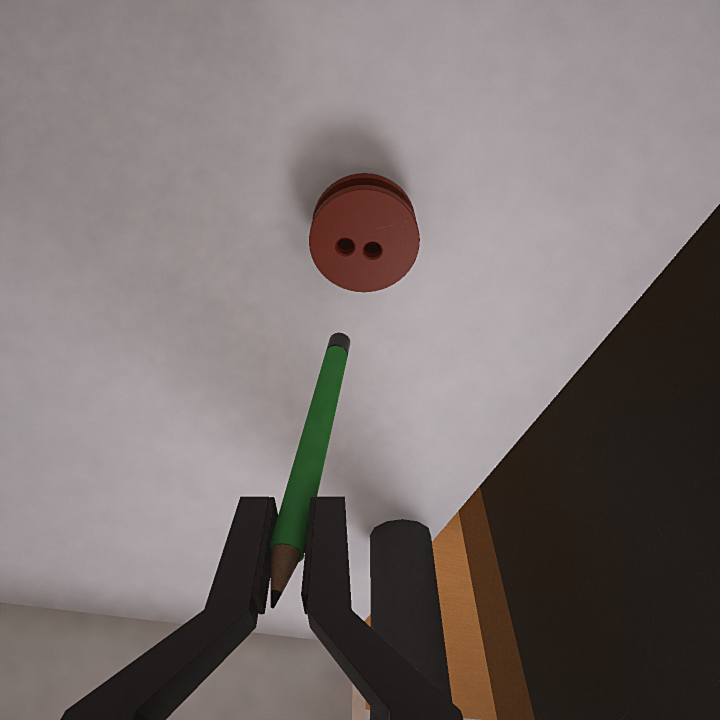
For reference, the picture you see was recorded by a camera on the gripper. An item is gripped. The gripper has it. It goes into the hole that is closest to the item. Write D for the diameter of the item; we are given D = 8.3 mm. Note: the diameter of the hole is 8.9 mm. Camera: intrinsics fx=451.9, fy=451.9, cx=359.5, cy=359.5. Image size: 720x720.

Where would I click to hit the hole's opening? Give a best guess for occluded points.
x=345, y=247
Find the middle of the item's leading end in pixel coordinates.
x=340, y=340
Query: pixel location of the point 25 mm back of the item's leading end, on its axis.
x=329, y=380
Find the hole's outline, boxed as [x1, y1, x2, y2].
[336, 238, 353, 254]
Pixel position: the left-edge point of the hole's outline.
x=336, y=246
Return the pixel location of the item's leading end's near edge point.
x=340, y=333
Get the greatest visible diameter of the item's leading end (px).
16
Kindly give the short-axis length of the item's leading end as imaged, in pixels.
13
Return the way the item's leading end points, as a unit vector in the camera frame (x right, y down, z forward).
[0.11, -0.59, 0.80]
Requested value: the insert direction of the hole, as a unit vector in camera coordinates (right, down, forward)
[0.00, -0.64, 0.77]
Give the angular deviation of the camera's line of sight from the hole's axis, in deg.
26
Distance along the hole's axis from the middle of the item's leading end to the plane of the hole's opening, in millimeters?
78 mm
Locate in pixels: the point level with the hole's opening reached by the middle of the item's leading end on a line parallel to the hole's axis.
x=345, y=248
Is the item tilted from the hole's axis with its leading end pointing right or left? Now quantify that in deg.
6 deg right
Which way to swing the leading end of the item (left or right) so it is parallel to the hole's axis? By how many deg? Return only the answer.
6 deg left
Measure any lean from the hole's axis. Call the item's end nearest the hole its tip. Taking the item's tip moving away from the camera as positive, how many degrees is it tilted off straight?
3°
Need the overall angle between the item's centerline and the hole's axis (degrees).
7
